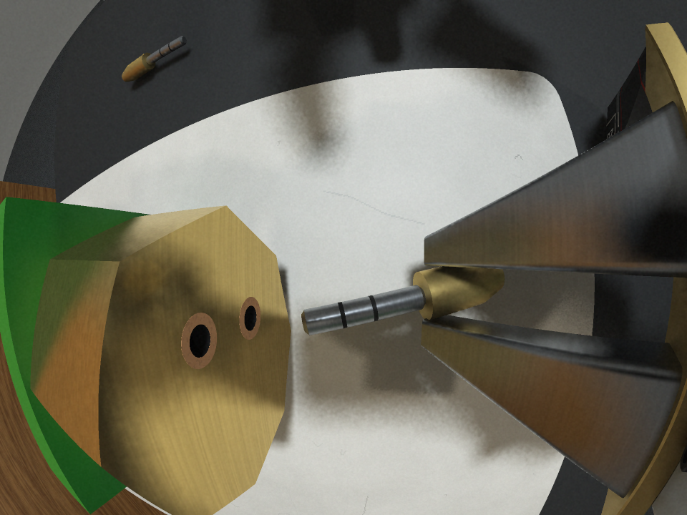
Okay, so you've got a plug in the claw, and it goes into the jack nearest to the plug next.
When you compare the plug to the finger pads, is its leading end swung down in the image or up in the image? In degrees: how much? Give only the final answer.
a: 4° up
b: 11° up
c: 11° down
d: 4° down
c

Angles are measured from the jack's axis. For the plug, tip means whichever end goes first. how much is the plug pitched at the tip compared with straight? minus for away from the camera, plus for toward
+12°

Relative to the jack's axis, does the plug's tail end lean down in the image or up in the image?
up

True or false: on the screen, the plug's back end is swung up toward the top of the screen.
True

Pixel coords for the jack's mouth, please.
[250, 318]

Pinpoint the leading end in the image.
[303, 323]

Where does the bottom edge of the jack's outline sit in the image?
[249, 330]

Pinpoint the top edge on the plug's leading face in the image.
[301, 314]

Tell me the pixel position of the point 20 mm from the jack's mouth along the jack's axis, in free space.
[326, 324]

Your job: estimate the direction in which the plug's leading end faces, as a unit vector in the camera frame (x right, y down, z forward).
[-0.98, 0.20, -0.10]

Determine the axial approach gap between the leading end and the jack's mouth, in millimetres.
14.4 mm

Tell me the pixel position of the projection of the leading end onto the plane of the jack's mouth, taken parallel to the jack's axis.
[250, 318]
